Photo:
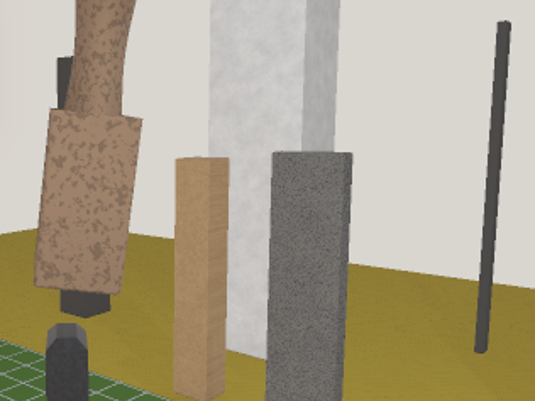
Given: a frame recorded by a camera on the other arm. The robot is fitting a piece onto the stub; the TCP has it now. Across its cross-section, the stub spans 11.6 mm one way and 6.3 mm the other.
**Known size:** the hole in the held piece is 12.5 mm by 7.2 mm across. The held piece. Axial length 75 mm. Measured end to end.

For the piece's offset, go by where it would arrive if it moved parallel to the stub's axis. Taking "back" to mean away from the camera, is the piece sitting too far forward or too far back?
too far forward
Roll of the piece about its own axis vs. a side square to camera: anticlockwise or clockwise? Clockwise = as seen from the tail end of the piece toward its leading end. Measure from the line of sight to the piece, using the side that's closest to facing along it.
anticlockwise
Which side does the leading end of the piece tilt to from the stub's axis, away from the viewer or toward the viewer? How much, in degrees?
away, 5°
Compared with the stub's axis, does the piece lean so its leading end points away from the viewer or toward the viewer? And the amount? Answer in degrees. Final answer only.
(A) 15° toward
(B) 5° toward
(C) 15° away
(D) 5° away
D
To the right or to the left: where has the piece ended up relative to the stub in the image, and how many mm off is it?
To the right, 1.2 mm
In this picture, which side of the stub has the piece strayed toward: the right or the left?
It has strayed toward the right.
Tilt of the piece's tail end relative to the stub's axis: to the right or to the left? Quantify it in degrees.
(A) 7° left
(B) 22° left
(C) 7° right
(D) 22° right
C
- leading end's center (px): (74, 274)
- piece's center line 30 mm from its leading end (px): (98, 57)
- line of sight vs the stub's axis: 75°
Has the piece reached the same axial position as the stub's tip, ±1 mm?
no
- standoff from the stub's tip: 10.4 mm
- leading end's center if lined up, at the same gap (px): (66, 264)
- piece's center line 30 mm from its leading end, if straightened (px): (72, 58)
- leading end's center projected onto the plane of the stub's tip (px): (74, 346)
